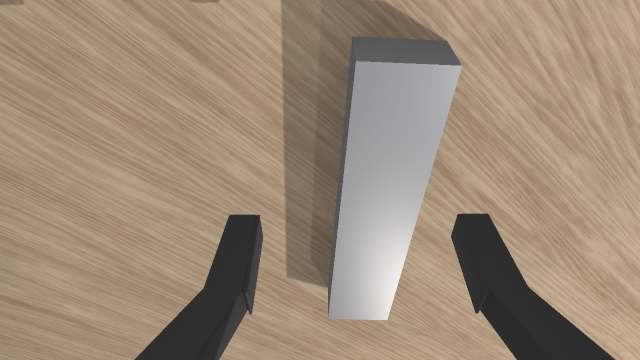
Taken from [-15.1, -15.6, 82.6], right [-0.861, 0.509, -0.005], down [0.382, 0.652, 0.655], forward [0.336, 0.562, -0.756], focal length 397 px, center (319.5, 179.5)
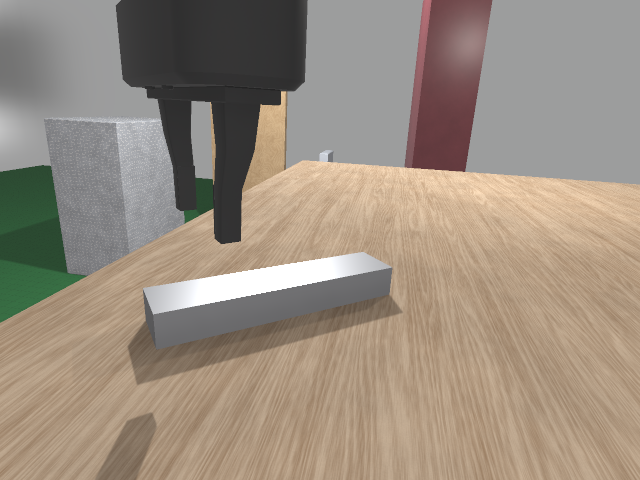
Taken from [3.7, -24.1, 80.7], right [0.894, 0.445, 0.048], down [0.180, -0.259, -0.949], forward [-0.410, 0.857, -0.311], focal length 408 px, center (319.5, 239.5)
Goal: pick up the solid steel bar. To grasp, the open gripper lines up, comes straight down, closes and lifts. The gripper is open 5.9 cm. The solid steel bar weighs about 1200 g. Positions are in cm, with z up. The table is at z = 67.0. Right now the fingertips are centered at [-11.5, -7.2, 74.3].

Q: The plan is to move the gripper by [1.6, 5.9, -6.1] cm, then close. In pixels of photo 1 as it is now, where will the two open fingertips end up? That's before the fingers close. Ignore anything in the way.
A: [317, 216] and [430, 215]

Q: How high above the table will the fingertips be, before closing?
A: 1.2 cm

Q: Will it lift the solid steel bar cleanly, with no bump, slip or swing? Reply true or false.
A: true

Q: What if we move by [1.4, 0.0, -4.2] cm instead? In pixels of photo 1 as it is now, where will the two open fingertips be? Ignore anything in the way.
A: [244, 161] and [393, 160]

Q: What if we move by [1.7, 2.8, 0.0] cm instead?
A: [268, 287] and [432, 286]

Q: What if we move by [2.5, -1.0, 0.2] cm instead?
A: [178, 240] and [368, 240]

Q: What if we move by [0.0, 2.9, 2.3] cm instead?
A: [308, 336] and [502, 335]
